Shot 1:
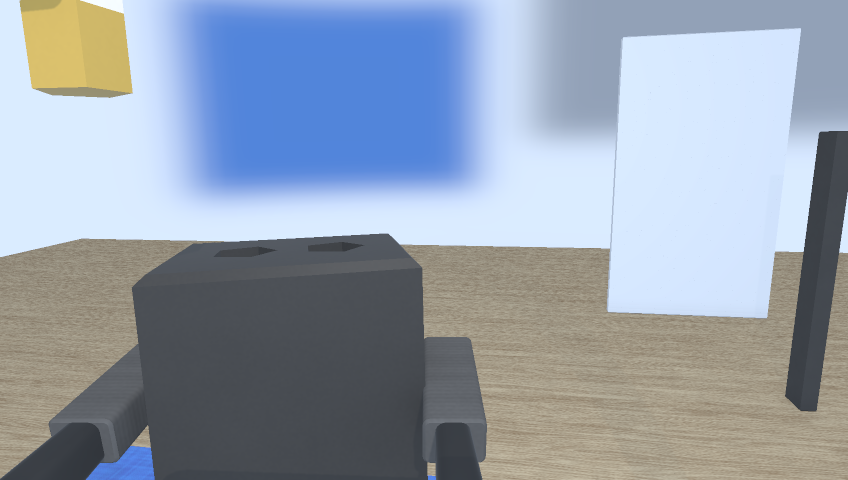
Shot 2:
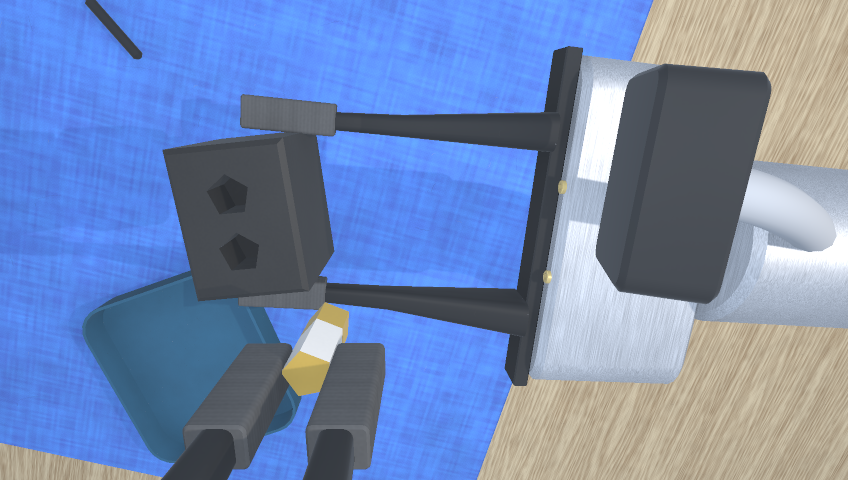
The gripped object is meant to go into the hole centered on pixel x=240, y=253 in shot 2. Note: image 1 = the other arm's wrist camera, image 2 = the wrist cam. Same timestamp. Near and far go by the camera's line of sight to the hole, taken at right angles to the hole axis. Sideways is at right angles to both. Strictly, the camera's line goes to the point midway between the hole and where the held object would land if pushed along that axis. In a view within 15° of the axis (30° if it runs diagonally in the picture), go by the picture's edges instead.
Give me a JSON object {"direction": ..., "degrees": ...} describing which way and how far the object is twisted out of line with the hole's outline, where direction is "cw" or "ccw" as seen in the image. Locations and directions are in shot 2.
{"direction": "ccw", "degrees": 7}

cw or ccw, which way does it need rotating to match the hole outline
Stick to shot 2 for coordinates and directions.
cw

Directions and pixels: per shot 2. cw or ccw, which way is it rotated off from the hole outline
ccw

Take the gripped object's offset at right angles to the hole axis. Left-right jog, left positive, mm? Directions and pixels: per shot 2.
33.1 mm

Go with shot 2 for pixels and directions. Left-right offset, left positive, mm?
-33.1 mm

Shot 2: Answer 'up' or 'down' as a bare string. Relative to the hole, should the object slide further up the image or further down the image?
up

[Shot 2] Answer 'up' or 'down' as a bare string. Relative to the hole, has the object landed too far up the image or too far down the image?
down

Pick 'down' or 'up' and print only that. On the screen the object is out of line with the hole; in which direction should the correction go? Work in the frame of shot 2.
up
